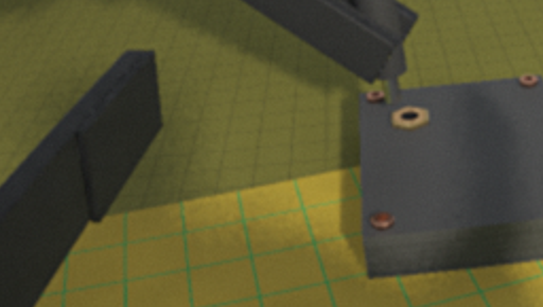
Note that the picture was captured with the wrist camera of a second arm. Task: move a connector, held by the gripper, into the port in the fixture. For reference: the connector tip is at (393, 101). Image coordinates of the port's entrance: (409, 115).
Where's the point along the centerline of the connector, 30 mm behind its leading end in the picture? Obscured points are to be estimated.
(378, 15)
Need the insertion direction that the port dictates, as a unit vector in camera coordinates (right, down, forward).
[0.09, 0.91, 0.41]
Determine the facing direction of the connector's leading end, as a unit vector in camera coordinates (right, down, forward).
[0.15, 0.90, 0.41]
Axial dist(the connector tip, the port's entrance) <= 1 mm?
no
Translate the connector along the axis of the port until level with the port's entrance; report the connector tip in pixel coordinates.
(394, 111)
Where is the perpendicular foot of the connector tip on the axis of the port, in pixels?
(408, 106)
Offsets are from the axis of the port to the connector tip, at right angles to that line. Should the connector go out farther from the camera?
No
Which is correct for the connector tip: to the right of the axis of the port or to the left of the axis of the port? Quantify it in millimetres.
left, 4.5 mm
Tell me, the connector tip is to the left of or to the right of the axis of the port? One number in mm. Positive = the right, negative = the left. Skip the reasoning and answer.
-4.5
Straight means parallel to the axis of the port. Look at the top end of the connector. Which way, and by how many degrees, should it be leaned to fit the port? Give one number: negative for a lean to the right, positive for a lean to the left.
-4°
